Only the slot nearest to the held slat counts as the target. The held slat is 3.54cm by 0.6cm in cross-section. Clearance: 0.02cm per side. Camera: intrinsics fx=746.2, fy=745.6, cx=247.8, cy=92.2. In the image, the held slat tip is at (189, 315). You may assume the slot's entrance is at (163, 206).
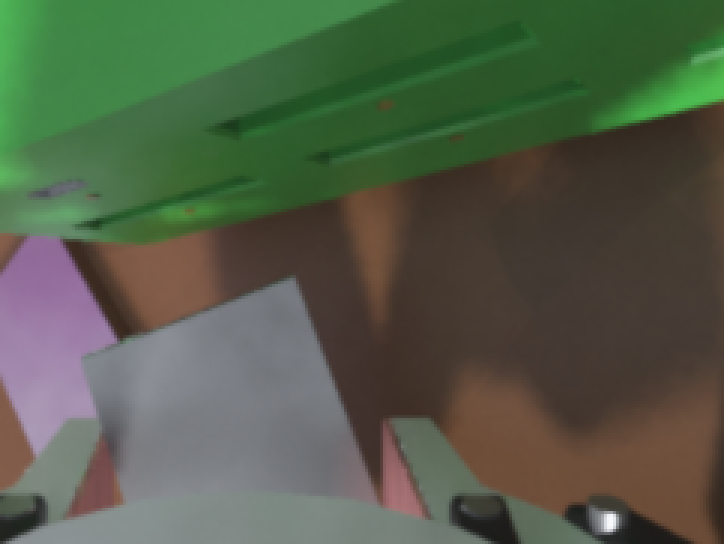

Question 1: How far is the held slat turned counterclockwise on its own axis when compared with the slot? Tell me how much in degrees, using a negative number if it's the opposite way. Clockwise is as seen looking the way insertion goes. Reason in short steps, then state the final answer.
Across its tip, its midline runs from (82, 356) to (292, 275)
Matched to the slot, that would run from (112, 340) to (277, 285)
So it's rolled about 36° clockwise
Final answer: -36
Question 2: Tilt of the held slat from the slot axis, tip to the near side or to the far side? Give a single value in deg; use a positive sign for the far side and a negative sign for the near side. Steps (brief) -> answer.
If it were straight, the held slat would be seen about 86° from end-on
It's seen about 93° from end-on
Its tail end leans 93 - 86 = 7° to the far side, so its tip points to the near side
Final answer: -7
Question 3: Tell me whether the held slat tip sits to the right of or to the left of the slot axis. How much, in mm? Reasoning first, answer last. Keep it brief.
Tip at (189, 315), slot at (163, 206)
Gap along the axis ≈ 17.2 mm
Pushed straight in, it lands at (180, 208)
Its miss has a component of 16.3 px right
Scale that way ≈ 6.08 px/mm
Offset = 16.3 / 6.08 = 2.7 mm
Final answer: Right, 2.7 mm
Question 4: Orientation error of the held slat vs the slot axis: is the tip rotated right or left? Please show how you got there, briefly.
Tip at (189, 315)
20 mm back along its center line: (232, 440)
If it were straight, that would be at (200, 452)
The difference has a component of 32.8 px right
At about 6.58 px/mm, that's 32.8 / 6.58 = 5.0 mm
Its tail end leans asin(5.0 / 20) = 14° that way, so its tip points left
Final answer: Left
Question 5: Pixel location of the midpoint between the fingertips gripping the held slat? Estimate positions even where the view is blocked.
(248, 472)
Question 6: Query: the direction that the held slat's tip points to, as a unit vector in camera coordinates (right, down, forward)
[-0.35, -0.92, 0.19]
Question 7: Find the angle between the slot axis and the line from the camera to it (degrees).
78 deg
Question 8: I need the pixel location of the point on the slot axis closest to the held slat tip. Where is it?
(172, 315)
